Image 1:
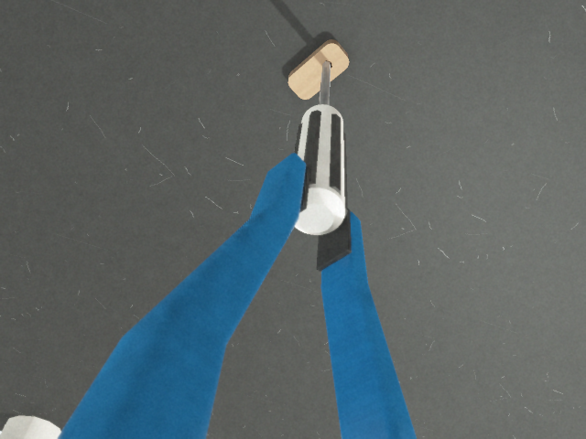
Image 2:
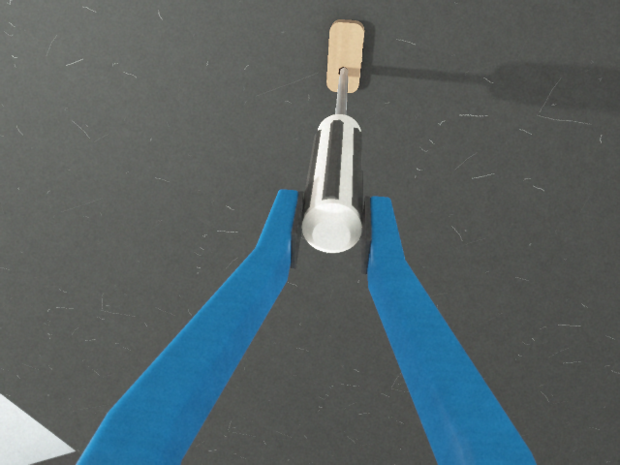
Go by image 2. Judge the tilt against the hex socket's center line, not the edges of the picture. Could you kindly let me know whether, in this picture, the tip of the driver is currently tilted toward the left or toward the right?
The tip is tilted toward the left.
